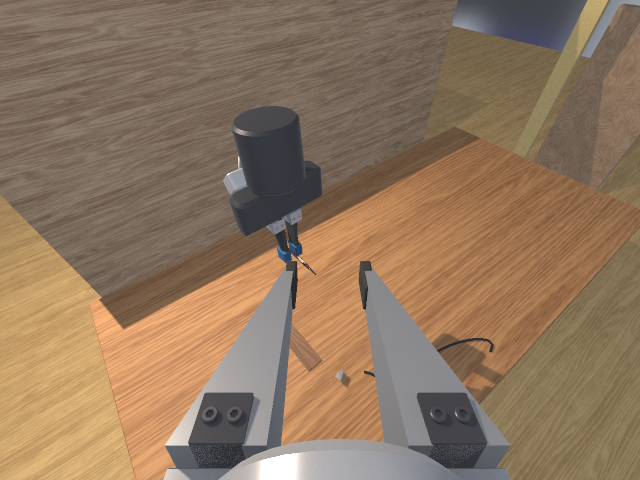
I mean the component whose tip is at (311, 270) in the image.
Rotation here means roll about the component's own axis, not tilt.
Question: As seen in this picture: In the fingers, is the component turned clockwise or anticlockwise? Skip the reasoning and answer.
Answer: Anticlockwise
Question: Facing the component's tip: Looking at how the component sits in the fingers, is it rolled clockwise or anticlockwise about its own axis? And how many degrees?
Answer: 21.9° anticlockwise
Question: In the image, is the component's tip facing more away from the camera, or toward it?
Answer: Toward
